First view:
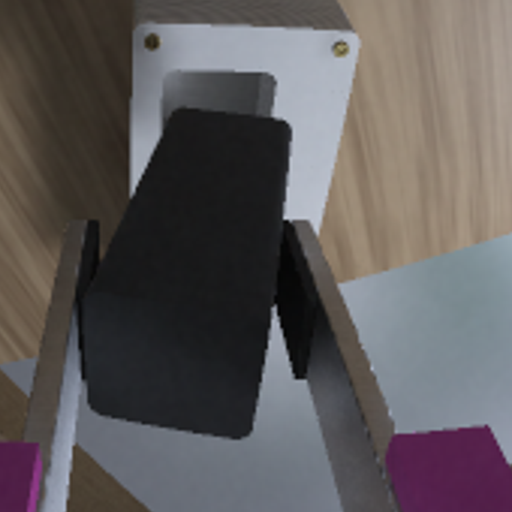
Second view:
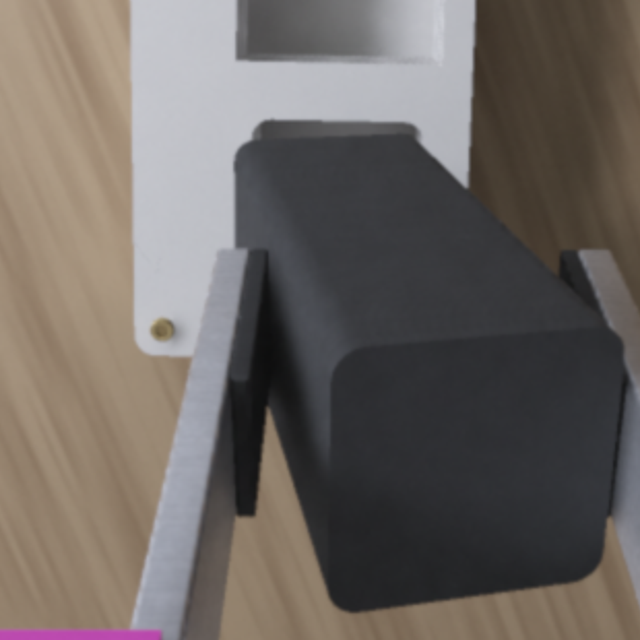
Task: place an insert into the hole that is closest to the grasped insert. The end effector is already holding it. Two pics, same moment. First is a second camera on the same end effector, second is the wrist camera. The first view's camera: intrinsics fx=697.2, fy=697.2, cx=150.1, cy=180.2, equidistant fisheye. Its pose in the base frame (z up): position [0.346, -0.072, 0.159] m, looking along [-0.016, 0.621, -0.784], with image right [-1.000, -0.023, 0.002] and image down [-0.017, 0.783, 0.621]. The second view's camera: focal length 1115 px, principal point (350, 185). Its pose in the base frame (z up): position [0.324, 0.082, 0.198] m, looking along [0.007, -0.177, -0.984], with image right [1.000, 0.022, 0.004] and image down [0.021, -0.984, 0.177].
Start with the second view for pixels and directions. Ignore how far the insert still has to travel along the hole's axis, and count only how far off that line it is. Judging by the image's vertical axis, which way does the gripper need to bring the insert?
Down
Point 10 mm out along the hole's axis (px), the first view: (219, 138)
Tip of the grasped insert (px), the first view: (227, 167)
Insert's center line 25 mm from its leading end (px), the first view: (214, 216)
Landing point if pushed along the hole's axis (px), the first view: (220, 121)
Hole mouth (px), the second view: (336, 205)
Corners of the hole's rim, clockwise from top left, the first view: (162, 69), (278, 73), (264, 164), (159, 162)

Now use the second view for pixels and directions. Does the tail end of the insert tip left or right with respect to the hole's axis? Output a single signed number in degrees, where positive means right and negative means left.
+13

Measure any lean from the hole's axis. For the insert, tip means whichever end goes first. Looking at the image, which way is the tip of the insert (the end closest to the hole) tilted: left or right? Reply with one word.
left
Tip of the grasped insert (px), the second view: (328, 227)
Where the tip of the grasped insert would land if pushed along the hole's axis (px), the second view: (330, 202)
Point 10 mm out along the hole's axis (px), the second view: (335, 216)

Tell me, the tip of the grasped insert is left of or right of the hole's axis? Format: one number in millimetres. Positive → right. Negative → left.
-1
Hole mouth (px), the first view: (216, 119)

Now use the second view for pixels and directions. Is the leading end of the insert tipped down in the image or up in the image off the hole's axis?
Up
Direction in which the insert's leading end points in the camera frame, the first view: [0.22, -0.49, 0.84]
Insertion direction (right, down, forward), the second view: [0.00, -0.18, 0.98]
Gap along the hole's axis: 22 mm
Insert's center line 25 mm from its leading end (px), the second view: (362, 283)

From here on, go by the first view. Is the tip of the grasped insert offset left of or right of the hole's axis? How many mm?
1 mm right
